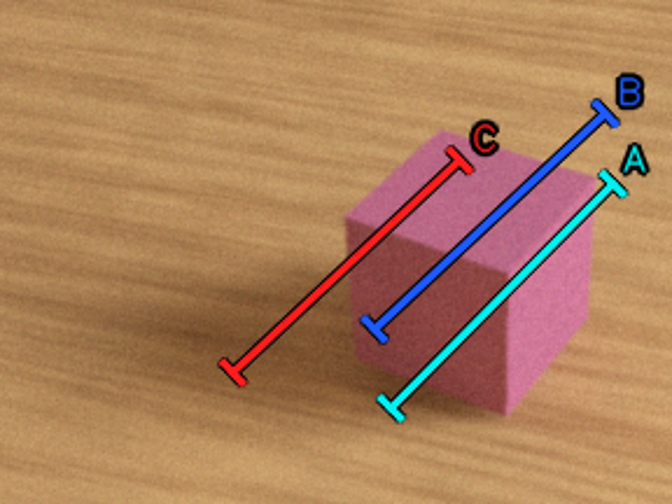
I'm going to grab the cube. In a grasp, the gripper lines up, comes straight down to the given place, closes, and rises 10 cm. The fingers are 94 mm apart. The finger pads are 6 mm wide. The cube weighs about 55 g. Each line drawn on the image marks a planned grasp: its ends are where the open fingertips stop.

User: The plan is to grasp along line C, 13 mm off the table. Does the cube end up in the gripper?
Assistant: No.
